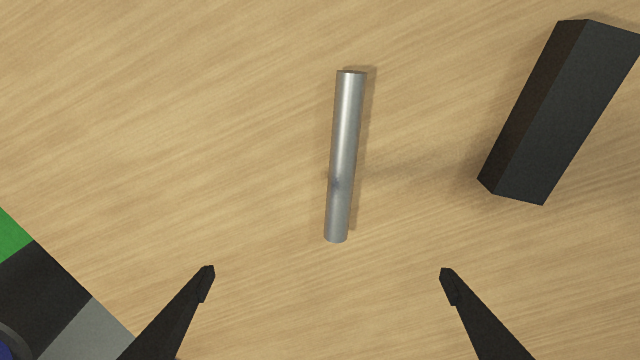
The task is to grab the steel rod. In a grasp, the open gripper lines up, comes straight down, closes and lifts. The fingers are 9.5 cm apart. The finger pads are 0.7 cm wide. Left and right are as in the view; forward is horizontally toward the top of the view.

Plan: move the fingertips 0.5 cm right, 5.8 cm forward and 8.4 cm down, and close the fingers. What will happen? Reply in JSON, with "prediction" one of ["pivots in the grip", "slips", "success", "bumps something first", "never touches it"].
{"prediction": "success"}

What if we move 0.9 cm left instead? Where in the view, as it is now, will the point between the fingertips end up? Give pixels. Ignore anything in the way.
[305, 271]

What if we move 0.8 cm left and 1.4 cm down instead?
[308, 250]
